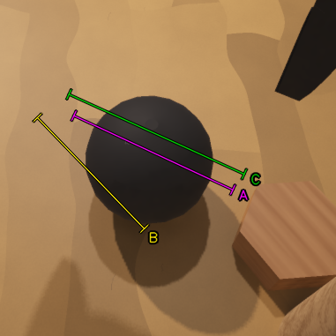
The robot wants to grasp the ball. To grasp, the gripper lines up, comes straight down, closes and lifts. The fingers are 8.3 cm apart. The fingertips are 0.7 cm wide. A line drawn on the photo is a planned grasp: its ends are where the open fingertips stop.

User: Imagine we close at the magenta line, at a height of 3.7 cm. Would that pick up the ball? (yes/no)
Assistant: yes
